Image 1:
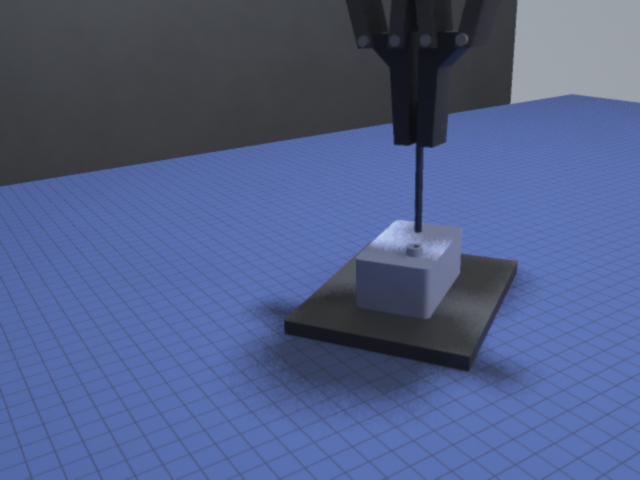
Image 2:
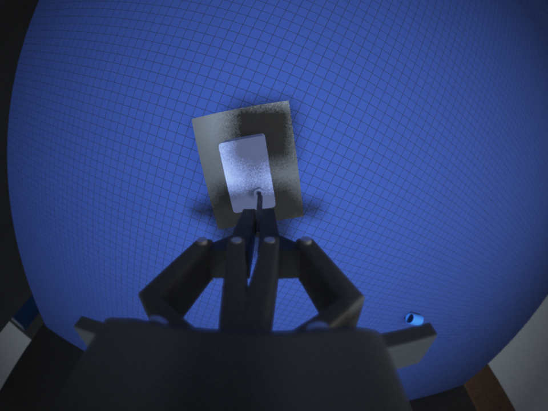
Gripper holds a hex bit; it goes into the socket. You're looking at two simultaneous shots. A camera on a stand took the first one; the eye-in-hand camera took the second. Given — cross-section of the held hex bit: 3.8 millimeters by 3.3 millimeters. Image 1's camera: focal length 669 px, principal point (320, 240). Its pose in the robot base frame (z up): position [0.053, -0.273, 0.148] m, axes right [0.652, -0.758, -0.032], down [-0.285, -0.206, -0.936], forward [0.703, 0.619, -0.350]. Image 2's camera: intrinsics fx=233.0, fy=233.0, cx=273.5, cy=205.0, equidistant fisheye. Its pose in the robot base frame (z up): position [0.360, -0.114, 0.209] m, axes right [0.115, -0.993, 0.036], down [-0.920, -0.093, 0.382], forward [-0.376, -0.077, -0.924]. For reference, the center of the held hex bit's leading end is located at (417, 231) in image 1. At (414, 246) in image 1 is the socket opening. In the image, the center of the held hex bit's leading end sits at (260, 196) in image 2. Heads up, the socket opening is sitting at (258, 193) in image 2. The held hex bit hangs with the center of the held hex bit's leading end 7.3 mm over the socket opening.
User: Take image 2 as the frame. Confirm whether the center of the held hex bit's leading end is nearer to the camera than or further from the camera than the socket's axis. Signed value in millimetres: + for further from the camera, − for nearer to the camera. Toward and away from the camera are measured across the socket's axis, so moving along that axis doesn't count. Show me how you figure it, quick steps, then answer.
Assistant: Image 2: tip at (260, 196), socket at (258, 193)
Image 1: tip at (417, 231), socket at (414, 246)
Let g be the gap along the axis, d the offset away from image 2's camera, and s the offset to the right in image 2
s ≈ 1.3 mm
In image 2 it looks 2.2 mm out along the axis: 0.33 g + 0.94 d - 0.01 s = 2.2
In image 1 it looks 6.6 mm out along the axis: 0.93 g - 0.31 d - 0.19 s = 6.6
Solving: g = 7.3 mm, d = -0.2 mm
So: -0.2
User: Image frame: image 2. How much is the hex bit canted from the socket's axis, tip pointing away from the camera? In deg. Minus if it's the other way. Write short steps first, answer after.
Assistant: If it were straight, the hex bit would be seen about 20° from end-on
It's seen about 20° from end-on
Its rear end leans 20 - 20 = 0°
So: 0
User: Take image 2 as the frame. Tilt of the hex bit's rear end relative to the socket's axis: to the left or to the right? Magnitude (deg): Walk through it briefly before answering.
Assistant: Tip at (260, 196)
50 mm back along its center line: (258, 227)
If it were straight, that would be at (258, 227)
The difference has a component of 0.0 px to the left
At about 1.77 px/mm, that's 0.0 / 1.77 = 0.0 mm
Its rear end leans asin(0.0 / 50) = 0° that way
So: 0°
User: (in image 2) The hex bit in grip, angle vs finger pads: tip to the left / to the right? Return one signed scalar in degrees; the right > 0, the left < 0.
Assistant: -1
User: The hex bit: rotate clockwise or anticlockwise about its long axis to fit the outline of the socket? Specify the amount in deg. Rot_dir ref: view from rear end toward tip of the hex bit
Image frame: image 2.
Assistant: Unclear from this view: somewhere between 32° clockwise and 15° anticlockwise. A closer look or another angle would help.
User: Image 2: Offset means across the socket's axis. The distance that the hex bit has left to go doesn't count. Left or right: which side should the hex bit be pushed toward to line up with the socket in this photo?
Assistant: left
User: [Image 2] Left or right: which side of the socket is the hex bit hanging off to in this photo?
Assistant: right
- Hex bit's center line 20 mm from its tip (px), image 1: (418, 189)
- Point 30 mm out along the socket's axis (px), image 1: (416, 183)
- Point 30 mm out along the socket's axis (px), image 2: (257, 208)
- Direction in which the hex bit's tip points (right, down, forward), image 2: [-0.04, -0.38, 0.92]
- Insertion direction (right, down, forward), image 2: [-0.04, -0.38, 0.92]
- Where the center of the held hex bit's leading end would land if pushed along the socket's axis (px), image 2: (260, 193)
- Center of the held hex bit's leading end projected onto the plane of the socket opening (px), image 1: (417, 246)
